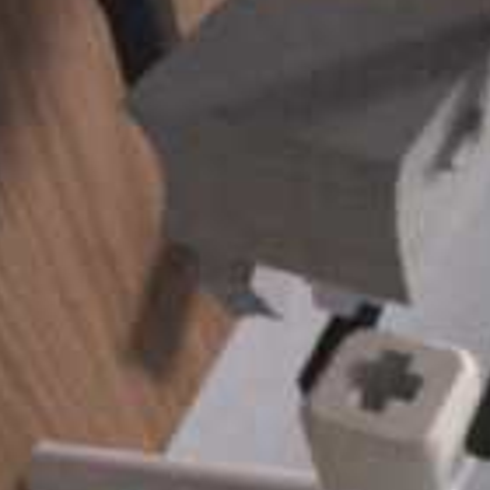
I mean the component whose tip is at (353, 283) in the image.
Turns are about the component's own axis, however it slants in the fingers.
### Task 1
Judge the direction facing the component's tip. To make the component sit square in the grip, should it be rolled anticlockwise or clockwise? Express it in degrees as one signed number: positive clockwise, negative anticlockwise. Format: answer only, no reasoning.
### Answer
22
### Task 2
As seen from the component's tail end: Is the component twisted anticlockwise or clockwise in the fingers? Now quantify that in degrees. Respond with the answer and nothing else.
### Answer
Clockwise, 22°
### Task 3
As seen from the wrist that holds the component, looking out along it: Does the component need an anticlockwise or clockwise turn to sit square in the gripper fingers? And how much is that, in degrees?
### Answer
Anticlockwise, 22°
